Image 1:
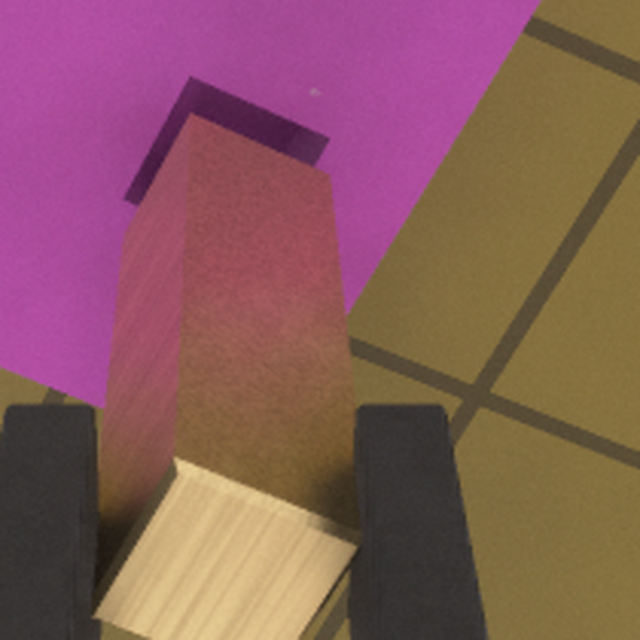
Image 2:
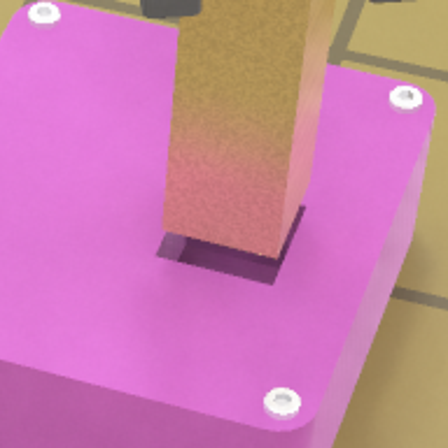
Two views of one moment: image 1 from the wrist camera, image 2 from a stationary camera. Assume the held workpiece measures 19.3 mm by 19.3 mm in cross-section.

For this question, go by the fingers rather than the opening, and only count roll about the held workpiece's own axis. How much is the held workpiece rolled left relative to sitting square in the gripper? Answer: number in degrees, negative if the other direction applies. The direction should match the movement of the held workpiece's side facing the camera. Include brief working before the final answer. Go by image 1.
Across its tip, its midline runs from (162, 174) to (288, 228)
Square in the fingers, that would run from (156, 201) to (296, 201)
So it's rolled about 26° right
=> -26
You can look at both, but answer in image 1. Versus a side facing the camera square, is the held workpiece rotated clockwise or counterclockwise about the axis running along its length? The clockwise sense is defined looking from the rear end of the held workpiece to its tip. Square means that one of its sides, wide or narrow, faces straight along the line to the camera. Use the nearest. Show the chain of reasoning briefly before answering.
Across its tip, its midline runs from (162, 174) to (288, 228)
Square to the camera, that would run from (156, 201) to (296, 201)
So it's rolled about 26° clockwise
=> clockwise
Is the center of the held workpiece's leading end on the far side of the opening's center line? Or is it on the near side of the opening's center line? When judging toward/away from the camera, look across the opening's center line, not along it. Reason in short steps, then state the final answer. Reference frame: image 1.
Image 1: tip at (226, 201), opening at (225, 169)
Image 2: tip at (235, 209), opening at (231, 230)
Let g be the gap along the axis, d the offset away from image 1's camera, and s the offset to the right in image 1
s ≈ 0.1 mm
In image 1 it looks 4.0 mm out along the axis: 0.5 g + 0.87 d = 4.0
In image 2 it looks 3.5 mm out along the axis: 0.73 g - 0.66 d + 0.16 s = 3.5
Solving: g = 5.9 mm, d = 1.2 mm
=> far side
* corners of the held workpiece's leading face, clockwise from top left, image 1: (193, 118), (320, 173), (257, 281), (132, 228)
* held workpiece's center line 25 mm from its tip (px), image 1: (225, 318)
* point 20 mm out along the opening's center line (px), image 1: (225, 255)
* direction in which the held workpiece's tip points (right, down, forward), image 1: [0.00, -0.36, 0.93]
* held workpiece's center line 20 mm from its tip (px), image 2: (246, 115)
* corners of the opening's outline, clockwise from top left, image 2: (191, 178), (306, 206), (272, 285), (154, 256)
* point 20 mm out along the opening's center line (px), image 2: (241, 139)
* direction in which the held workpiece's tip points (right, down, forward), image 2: [0.01, 0.62, 0.78]
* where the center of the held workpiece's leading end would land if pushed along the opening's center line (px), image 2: (232, 236)
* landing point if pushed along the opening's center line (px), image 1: (226, 177)
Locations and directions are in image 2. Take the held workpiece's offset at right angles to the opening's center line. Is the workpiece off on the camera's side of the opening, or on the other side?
the camera's side
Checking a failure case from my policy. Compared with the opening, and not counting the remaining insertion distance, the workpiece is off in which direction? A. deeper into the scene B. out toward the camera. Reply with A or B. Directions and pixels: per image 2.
B
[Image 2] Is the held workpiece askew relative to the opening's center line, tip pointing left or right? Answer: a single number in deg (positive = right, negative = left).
0
